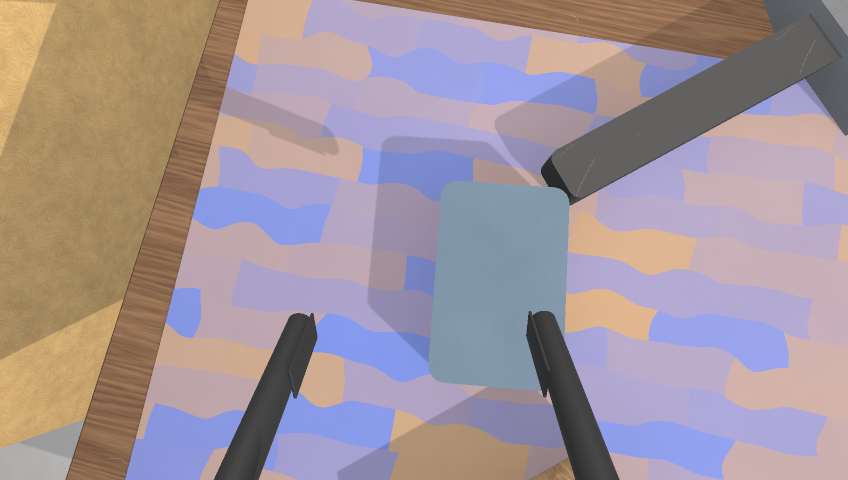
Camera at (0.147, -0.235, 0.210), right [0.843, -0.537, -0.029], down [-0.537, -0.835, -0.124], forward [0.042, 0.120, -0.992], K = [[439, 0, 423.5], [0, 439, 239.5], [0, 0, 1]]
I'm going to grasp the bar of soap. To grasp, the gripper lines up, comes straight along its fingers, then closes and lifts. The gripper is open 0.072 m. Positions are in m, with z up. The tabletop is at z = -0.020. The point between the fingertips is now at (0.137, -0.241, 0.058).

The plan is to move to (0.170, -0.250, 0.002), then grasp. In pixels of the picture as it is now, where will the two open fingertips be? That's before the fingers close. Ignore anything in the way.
(416, 295) and (570, 294)

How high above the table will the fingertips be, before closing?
0.022 m

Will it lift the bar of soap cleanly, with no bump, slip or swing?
Yes

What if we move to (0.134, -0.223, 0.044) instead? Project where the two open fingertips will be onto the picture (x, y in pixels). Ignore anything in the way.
(294, 287) and (485, 285)

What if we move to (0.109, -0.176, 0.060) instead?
(151, 211) and (354, 208)

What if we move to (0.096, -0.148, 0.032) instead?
(138, 185) and (306, 182)

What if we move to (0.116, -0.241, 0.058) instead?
(262, 359) and (474, 358)
